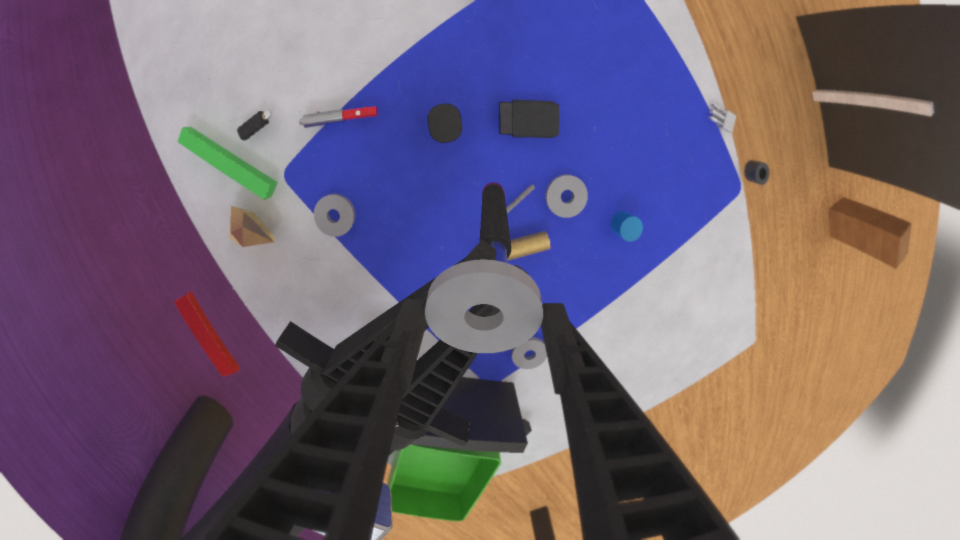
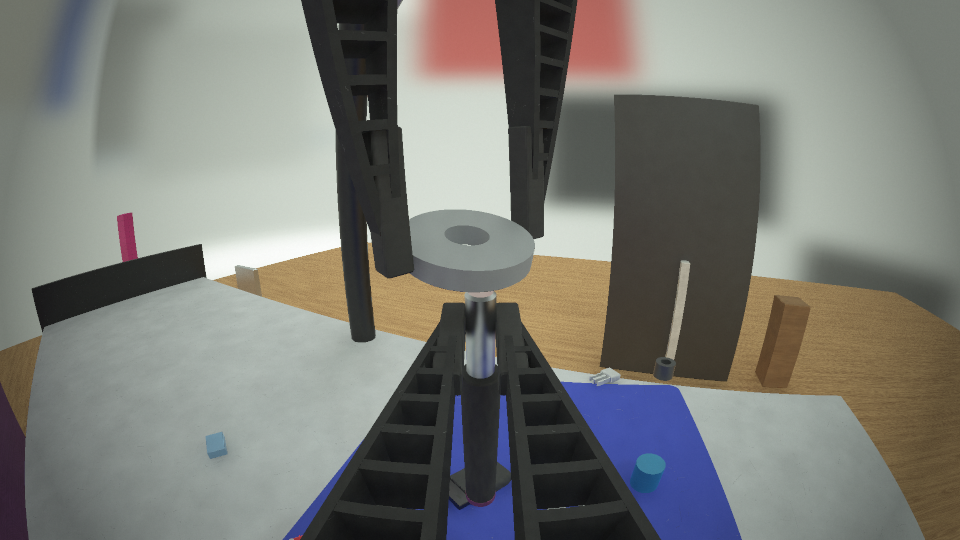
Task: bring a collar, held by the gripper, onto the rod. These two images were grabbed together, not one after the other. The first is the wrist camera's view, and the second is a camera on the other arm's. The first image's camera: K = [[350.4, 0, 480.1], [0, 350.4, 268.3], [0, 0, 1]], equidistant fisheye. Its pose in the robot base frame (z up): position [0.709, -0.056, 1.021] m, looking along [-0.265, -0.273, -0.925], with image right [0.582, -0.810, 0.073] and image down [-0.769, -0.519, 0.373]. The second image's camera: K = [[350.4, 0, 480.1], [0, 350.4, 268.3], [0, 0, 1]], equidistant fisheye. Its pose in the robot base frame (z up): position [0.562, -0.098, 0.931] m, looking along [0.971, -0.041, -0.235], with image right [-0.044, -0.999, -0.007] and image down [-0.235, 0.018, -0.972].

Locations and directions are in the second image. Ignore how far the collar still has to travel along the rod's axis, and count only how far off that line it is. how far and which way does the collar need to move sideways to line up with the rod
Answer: 4.7 mm right

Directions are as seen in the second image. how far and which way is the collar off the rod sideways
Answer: 4.7 mm left

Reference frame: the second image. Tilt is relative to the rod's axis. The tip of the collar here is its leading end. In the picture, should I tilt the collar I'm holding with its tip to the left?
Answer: No

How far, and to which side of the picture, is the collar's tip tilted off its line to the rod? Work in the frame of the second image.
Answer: 5.9° to the left

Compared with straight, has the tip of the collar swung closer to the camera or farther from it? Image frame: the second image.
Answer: farther

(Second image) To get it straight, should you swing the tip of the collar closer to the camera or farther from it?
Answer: closer
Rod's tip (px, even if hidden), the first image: (496, 288)
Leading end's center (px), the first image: (484, 304)
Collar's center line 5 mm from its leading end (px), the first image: (484, 314)
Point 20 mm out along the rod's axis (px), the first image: (497, 319)
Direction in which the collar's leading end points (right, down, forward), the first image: [0.03, -0.64, 0.77]
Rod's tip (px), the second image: (480, 291)
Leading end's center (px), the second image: (465, 254)
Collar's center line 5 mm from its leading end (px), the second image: (466, 239)
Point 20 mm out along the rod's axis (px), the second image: (480, 232)
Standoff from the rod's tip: 13.4 mm
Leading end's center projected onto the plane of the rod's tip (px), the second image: (465, 293)
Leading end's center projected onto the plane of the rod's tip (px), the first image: (484, 284)

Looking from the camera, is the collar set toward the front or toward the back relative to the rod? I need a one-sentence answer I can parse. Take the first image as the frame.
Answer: It is set toward the front.

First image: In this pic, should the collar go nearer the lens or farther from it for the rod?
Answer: Farther
